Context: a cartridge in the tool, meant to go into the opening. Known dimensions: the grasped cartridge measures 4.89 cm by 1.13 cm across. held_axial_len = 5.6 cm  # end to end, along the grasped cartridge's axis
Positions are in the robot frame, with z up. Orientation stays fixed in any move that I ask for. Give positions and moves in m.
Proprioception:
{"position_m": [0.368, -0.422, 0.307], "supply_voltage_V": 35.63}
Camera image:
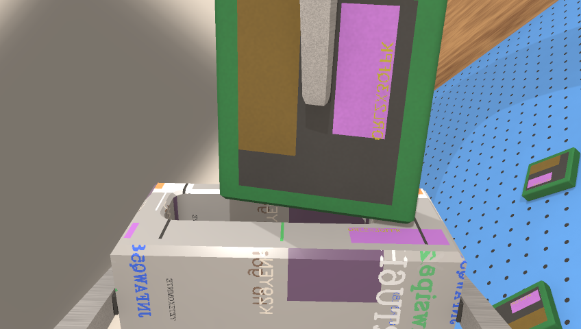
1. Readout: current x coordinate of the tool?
0.368 m
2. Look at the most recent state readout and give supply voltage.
35.63 V
